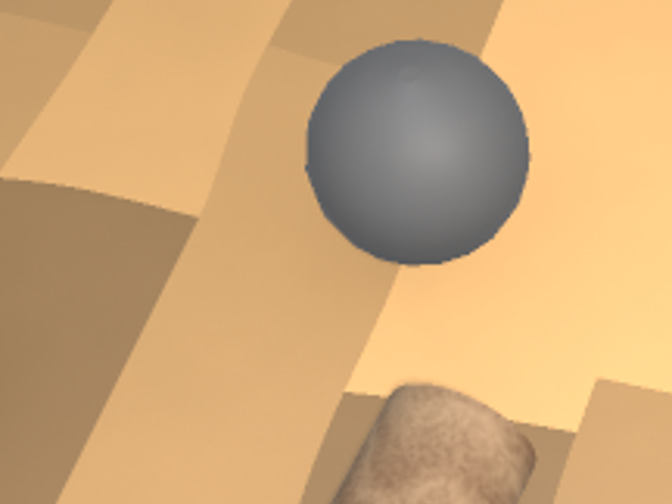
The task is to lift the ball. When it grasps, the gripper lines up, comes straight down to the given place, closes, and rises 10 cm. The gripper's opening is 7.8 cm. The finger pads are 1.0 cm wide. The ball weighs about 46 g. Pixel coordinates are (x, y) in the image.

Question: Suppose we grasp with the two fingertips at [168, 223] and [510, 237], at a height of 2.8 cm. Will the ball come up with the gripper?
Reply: No
